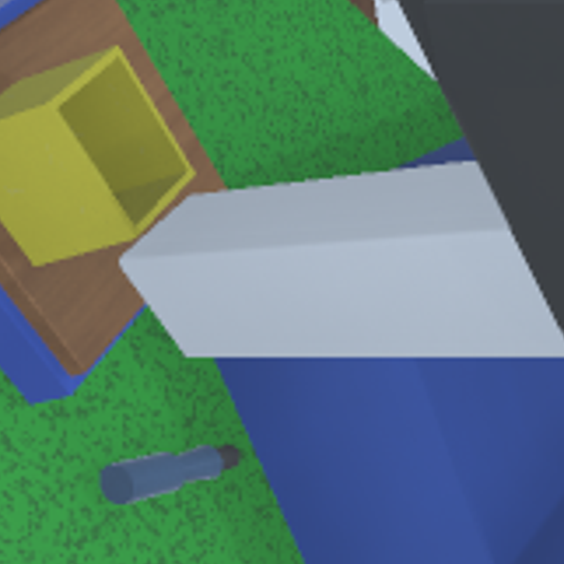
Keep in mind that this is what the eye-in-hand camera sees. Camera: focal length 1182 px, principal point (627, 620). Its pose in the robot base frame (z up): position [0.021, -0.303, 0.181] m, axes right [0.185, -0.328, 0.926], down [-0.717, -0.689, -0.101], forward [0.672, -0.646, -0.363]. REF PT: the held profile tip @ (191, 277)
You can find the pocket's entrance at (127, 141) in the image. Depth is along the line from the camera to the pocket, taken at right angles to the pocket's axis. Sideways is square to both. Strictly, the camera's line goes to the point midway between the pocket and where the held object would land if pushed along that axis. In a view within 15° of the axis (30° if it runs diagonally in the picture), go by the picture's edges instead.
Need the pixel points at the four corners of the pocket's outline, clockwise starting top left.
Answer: (56, 108), (118, 56), (188, 170), (135, 227)
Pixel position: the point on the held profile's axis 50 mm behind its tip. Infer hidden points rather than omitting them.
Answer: (406, 263)
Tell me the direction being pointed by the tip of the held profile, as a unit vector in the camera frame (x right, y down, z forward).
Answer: [-0.83, -0.12, 0.54]
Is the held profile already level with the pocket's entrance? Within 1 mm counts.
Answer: No
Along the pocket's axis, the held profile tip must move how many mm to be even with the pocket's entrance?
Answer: 8 mm
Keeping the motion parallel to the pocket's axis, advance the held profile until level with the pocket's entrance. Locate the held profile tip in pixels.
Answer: (154, 286)
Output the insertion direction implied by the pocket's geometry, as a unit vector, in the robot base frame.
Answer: [0.00, 0.00, -1.00]
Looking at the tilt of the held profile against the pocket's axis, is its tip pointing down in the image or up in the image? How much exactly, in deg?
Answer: Up, 5°
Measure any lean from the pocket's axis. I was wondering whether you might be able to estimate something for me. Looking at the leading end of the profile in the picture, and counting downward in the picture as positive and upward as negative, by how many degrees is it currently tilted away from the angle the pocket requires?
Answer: -5°
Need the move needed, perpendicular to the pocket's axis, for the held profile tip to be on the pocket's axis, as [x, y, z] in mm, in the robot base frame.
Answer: [14.7, 19.5, 0.0]
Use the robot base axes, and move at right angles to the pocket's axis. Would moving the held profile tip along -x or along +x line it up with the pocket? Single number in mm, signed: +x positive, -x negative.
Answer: 15
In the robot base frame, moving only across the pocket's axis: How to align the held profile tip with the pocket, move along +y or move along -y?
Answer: +y
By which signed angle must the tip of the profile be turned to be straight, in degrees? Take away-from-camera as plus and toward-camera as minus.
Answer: -16°
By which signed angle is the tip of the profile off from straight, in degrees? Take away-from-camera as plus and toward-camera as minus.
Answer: +16°
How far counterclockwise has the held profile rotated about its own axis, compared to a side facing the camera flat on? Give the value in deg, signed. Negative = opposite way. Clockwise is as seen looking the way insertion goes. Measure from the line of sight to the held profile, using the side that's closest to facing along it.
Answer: 32
